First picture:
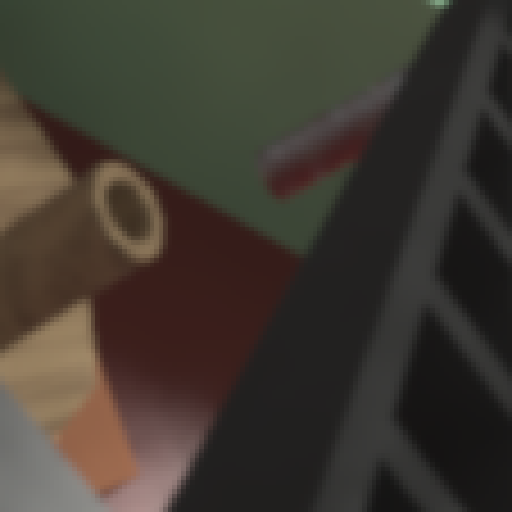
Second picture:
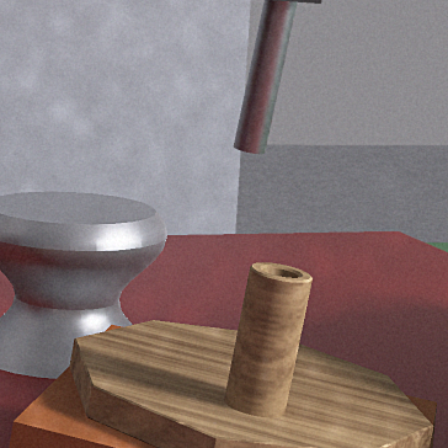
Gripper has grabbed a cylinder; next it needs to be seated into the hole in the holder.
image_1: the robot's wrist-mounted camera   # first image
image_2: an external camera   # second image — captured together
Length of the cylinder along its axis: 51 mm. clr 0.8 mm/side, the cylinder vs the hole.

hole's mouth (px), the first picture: (129, 209)
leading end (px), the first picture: (273, 173)
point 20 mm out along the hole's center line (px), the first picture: (256, 127)
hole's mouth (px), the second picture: (281, 271)
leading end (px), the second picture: (249, 149)
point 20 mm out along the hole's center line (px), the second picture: (300, 177)
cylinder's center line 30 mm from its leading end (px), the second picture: (280, 2)
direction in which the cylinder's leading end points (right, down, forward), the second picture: [-0.18, 0.95, 0.25]
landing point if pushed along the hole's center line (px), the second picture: (226, 268)
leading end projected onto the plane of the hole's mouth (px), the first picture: (103, 281)
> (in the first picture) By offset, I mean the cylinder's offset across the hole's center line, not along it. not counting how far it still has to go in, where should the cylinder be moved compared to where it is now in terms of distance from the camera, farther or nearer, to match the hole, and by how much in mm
farther, 12 mm
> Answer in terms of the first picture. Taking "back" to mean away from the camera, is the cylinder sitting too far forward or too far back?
too far forward
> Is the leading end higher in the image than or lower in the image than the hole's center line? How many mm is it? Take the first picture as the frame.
lower, 6 mm
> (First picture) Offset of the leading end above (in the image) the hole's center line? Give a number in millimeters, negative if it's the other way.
-6
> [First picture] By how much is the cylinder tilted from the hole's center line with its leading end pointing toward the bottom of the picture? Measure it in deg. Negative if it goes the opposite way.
-2
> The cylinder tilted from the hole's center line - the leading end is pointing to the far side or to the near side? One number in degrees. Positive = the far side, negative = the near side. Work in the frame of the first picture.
-1
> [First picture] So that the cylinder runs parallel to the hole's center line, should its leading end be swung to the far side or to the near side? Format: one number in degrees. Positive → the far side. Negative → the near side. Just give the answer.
1
